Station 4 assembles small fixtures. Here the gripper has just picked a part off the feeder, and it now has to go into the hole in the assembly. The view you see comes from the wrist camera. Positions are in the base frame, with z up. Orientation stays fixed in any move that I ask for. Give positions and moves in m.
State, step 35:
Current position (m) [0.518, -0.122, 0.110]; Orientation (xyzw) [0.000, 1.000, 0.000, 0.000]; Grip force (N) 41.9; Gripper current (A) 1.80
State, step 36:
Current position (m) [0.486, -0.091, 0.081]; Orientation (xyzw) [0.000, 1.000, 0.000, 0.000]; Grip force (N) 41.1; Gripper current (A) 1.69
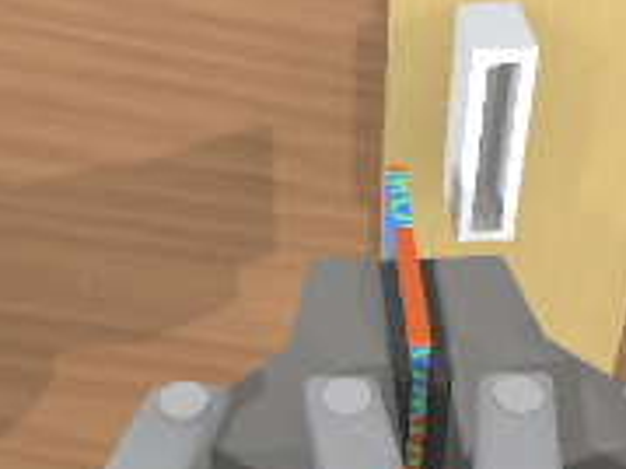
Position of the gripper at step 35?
[0.518, -0.122, 0.110]
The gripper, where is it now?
[0.486, -0.091, 0.081]
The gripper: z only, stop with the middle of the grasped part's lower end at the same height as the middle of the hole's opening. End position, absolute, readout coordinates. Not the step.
[0.486, -0.091, 0.077]
